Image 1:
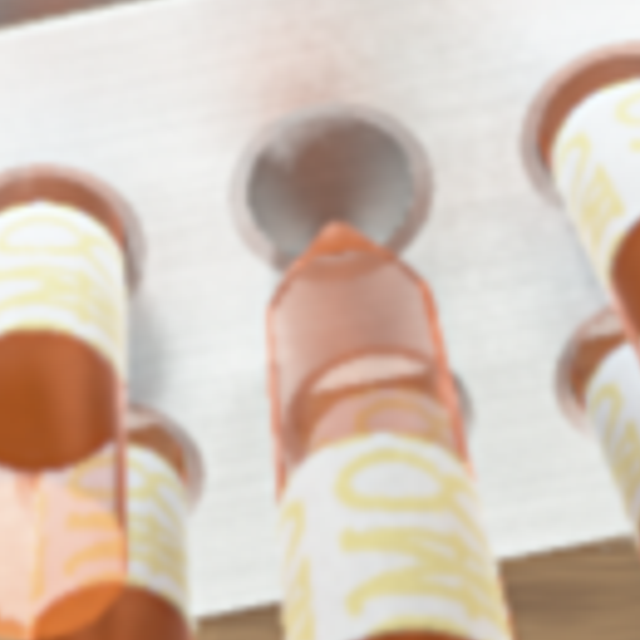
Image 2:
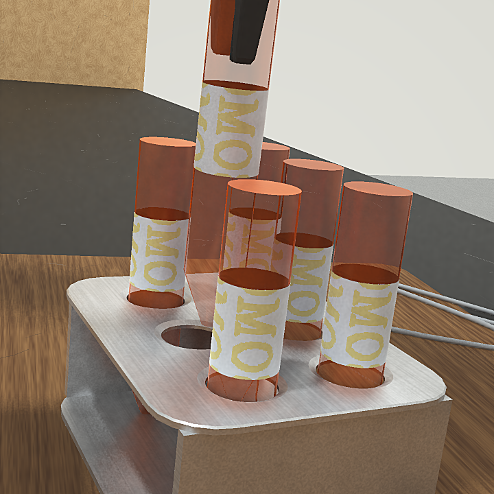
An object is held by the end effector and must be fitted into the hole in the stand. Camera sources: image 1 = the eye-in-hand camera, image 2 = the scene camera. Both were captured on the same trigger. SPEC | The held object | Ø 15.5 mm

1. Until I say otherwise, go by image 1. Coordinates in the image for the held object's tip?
(339, 240)
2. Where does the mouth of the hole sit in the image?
(331, 194)
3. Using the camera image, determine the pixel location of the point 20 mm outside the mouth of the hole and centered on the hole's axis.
(357, 309)
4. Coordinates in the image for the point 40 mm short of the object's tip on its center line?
(379, 516)
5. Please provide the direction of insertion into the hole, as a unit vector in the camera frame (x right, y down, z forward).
[-0.04, -0.45, 0.89]
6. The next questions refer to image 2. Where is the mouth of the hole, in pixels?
(194, 333)
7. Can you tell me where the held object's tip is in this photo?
(208, 323)
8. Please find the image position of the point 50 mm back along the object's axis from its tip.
(230, 128)
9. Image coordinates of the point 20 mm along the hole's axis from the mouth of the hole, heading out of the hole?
(201, 257)
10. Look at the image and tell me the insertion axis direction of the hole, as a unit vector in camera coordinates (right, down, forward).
[-0.11, 0.96, 0.26]
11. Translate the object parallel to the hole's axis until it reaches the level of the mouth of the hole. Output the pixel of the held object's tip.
(207, 332)
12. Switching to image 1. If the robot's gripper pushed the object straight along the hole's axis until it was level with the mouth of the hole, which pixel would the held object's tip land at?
(336, 227)
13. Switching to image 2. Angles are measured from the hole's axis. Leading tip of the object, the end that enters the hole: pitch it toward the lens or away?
Toward the lens
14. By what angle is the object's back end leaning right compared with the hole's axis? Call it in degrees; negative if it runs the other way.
0.6
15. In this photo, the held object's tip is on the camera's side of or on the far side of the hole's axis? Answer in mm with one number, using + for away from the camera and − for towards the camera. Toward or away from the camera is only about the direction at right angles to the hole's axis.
1.4
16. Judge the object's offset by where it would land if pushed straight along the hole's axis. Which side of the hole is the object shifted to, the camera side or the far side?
The far side, 1.4 mm.
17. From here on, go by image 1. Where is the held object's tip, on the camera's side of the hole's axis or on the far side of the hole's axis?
far side
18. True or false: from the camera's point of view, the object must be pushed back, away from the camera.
False
